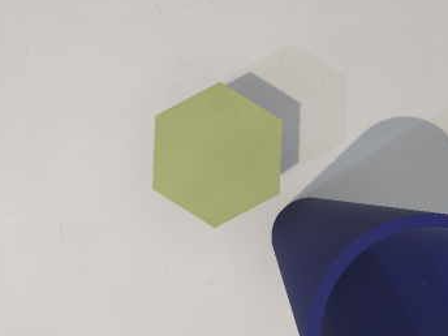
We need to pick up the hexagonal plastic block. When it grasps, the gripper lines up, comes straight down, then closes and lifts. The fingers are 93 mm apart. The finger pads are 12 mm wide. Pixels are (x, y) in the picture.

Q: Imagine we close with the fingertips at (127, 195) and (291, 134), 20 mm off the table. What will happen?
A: It's held firmly, and lifts cleanly.
